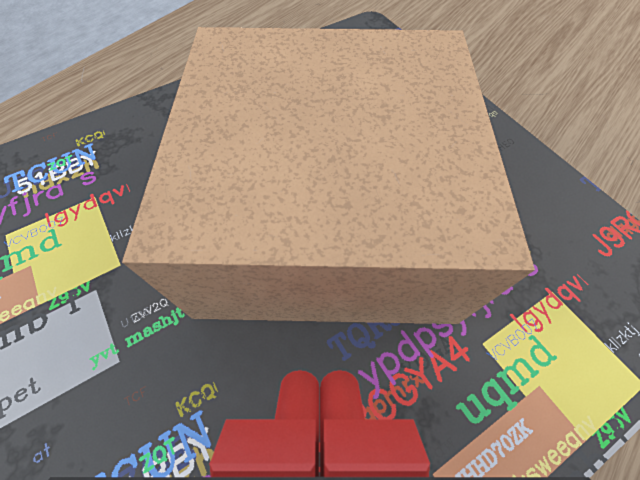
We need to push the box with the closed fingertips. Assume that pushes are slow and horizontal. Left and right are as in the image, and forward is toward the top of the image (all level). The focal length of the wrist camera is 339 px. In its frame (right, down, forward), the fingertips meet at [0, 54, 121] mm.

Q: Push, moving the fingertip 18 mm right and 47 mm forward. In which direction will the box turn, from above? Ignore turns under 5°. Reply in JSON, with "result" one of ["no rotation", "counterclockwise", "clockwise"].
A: {"result": "counterclockwise"}

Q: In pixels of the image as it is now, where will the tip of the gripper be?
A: [362, 270]

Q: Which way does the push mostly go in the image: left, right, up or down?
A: up

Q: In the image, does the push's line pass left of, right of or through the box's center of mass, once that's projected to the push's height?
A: Right of it

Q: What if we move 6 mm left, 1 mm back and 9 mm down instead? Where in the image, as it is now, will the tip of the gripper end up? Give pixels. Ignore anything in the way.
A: [303, 397]

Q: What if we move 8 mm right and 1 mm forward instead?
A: [342, 388]

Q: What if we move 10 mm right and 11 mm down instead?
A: [345, 393]
